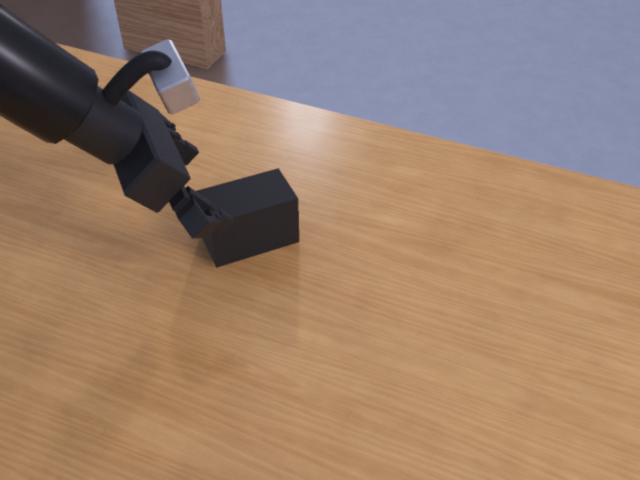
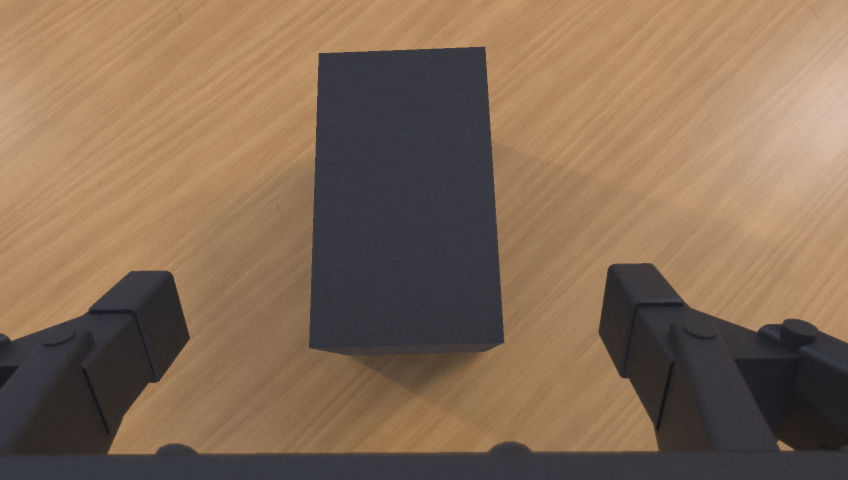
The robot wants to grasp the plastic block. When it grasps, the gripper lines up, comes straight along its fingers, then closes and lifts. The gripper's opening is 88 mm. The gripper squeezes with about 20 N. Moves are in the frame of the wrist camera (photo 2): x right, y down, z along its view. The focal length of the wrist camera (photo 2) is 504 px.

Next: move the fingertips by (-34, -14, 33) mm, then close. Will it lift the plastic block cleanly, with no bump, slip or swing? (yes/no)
no

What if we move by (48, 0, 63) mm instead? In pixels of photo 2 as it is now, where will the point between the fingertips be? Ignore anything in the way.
(547, 279)

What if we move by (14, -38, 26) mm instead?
(450, 144)

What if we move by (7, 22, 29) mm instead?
(423, 373)

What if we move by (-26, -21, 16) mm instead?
(287, 208)

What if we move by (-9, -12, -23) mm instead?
(327, 245)

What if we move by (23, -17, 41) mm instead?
(477, 226)

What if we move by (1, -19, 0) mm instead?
(394, 212)
